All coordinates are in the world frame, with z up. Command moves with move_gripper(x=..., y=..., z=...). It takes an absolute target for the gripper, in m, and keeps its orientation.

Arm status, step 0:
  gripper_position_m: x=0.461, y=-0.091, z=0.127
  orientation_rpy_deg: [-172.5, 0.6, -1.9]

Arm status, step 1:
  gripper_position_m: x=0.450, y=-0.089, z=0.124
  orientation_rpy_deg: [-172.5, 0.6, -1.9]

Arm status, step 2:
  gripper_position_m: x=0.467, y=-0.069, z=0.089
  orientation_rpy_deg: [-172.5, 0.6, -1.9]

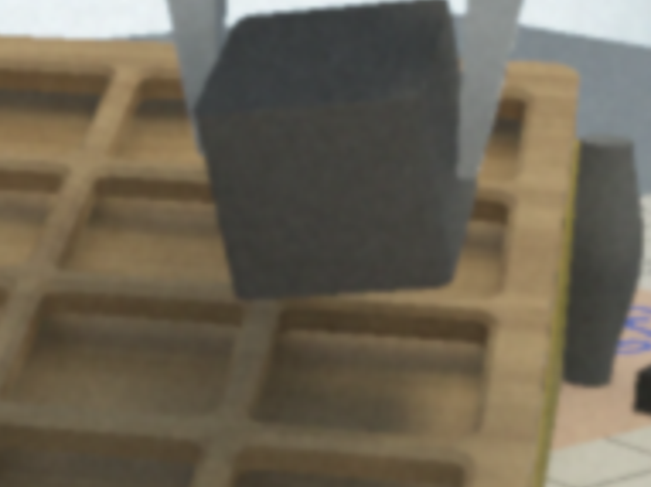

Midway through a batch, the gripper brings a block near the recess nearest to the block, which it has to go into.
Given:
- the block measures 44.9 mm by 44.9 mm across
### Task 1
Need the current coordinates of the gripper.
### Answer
x=0.467, y=-0.069, z=0.089

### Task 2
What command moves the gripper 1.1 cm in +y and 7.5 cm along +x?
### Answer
move_gripper(x=0.542, y=-0.058, z=0.089)
